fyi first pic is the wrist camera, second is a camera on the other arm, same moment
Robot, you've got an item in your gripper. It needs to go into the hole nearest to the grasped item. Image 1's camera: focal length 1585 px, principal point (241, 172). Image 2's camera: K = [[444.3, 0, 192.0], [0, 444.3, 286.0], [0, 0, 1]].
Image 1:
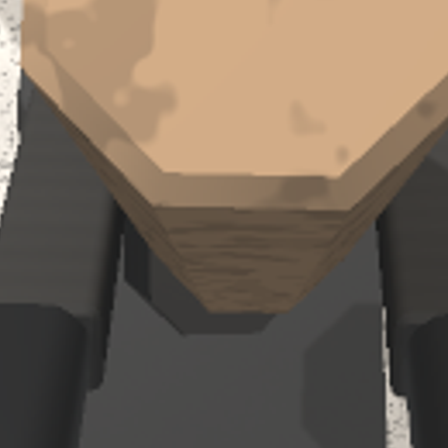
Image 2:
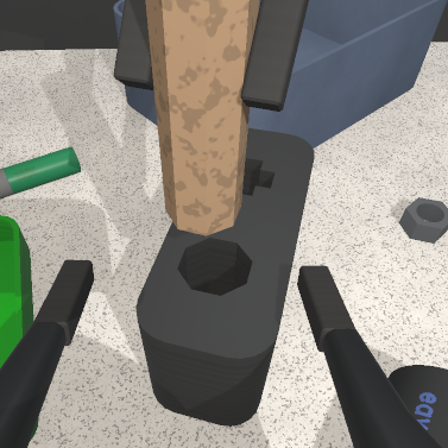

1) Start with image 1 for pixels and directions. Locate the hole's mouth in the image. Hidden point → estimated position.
(218, 239)

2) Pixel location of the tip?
(250, 219)

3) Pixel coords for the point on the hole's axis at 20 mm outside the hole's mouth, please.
(214, 222)

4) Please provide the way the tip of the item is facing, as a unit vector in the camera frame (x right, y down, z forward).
[0.00, 0.13, 0.99]

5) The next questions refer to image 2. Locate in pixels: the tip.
(203, 211)

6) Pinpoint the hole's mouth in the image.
(215, 265)

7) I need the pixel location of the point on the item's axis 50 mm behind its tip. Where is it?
(202, 15)

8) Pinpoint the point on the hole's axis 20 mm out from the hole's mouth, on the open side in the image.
(216, 219)

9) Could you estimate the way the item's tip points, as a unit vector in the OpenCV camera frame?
[0.02, 0.60, 0.80]

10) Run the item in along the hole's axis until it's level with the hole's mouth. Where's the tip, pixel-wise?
(203, 262)

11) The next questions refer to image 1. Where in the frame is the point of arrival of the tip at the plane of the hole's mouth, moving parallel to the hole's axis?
(250, 238)

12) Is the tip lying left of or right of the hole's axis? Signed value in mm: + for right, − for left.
3.8

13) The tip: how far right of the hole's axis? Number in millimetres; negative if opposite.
3.8

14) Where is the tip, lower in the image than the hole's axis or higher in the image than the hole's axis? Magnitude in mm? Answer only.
higher, 0.1 mm

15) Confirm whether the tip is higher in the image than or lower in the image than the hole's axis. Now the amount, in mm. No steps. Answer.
higher, 0.1 mm

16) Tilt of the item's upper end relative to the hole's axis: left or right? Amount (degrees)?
0°
